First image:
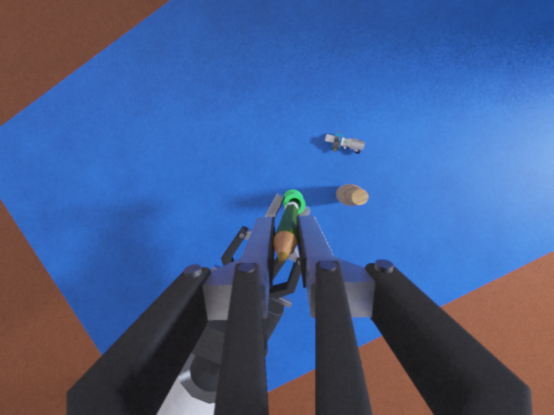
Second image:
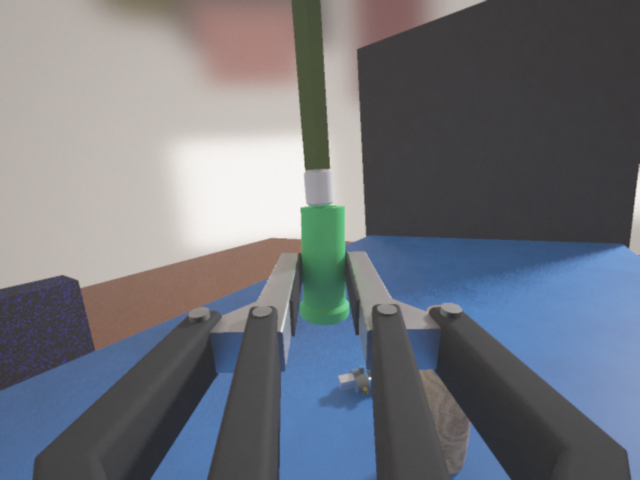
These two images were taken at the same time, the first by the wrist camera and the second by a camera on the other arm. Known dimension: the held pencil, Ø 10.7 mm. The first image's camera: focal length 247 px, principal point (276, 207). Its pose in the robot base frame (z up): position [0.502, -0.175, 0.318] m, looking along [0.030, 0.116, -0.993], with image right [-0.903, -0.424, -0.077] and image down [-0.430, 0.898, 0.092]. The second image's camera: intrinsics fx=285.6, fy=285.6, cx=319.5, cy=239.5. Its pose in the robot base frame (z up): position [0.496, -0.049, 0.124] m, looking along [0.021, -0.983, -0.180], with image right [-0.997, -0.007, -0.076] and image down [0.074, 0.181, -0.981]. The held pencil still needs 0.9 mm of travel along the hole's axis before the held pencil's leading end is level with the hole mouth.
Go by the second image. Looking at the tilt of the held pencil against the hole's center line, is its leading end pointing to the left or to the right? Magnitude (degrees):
3° right
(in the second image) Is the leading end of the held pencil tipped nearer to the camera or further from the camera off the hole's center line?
Further
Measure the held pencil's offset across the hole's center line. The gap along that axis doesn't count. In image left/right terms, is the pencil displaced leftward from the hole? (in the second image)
Yes
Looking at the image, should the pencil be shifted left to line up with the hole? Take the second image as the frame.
No
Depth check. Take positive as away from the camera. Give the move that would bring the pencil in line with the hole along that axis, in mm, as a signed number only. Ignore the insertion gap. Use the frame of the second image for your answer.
+3.5
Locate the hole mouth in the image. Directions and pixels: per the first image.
(294, 204)
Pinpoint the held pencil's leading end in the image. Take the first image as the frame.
(291, 208)
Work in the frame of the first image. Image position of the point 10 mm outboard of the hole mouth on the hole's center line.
(294, 206)
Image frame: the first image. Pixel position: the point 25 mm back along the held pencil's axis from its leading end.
(290, 212)
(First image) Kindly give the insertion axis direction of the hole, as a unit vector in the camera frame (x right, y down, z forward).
[0.03, -0.12, 0.99]
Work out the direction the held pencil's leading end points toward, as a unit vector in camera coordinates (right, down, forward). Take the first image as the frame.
[0.08, -0.12, 0.99]
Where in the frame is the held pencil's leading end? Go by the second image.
(319, 204)
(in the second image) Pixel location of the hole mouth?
(322, 206)
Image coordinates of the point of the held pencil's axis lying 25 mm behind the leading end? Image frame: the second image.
(315, 134)
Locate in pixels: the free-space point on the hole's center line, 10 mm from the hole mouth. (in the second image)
(321, 180)
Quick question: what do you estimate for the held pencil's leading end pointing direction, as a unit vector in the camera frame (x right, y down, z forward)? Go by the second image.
[0.07, 0.97, 0.21]
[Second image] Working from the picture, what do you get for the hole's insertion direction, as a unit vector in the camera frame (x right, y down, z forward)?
[0.02, 0.98, 0.18]
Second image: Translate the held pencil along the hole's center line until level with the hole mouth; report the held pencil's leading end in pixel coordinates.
(320, 207)
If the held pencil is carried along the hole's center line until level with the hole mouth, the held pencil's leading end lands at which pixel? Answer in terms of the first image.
(291, 208)
